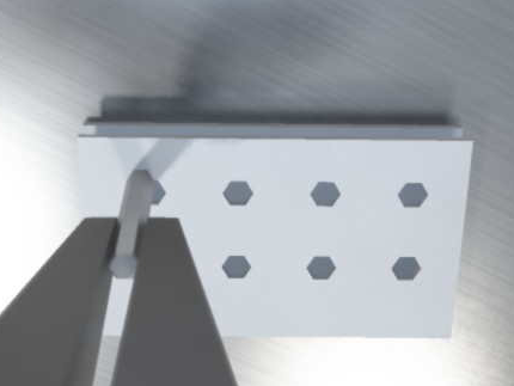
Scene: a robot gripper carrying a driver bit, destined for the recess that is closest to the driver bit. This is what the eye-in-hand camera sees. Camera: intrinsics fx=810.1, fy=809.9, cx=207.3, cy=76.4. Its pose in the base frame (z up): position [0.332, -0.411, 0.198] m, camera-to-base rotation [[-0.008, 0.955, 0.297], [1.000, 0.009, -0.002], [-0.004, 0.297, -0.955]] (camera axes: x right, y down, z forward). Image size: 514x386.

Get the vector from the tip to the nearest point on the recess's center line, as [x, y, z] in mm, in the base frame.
[2.9, 2.1, 0.0]
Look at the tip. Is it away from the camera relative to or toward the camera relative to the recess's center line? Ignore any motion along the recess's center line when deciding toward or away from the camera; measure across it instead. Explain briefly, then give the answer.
Tip at [140, 180], recess at [150, 192]
Gap along the axis ≈ 0.2 mm
Pushed straight in, it lands at [140, 180]
Its miss has a component of 10.6 px toward the camera
Scale that way ≈ 4.28 px/mm
Offset = 10.6 / 4.28 = 2.5 mm
So: Toward
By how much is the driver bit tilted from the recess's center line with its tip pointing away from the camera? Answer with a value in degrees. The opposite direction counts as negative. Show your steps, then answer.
If it were straight, the driver bit would be seen about 25° from end-on
It's seen about 25° from end-on
Its back end leans 25 - 25 = 0°
So: 0
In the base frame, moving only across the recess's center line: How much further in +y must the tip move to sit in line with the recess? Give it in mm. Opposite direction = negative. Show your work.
Move right ≈ 2.6 mm, along [0.18, 0.98, 0.00]
Move away from the camera ≈ 2.5 mm, along [0.98, -0.18, 0.00]
y: 2.6 × 0.98 + 2.5 × -0.18 = 2.1 mm
So: +2.1
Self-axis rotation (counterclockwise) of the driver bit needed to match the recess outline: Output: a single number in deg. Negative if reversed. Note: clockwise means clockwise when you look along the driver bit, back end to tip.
0
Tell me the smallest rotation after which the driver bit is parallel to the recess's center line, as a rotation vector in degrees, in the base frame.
[0, 0, 0]
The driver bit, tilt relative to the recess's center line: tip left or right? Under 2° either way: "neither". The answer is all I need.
neither
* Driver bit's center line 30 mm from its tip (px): [127, 251]
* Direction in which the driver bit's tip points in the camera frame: [0.00, -0.30, 0.95]
